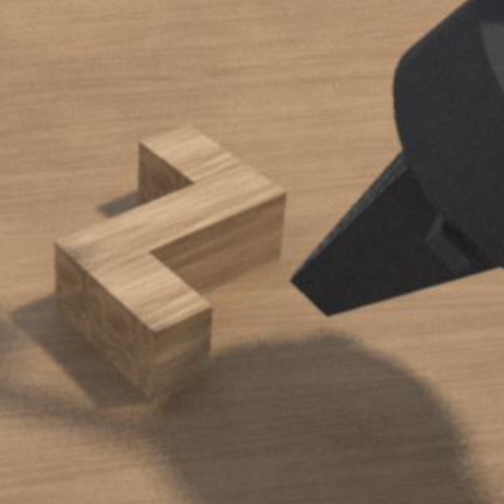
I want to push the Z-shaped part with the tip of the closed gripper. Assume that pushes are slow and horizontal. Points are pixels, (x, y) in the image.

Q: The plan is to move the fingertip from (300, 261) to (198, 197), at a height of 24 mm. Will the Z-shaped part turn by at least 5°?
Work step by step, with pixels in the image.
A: In the image, it goes mostly left.
The center of mass is at (171, 250). Projected to the push's height, it's at (172, 233).
The push's line passes above the center of mass.
Pushing left, above the center of mass, turns it counterclockwise.
Answer: Yes
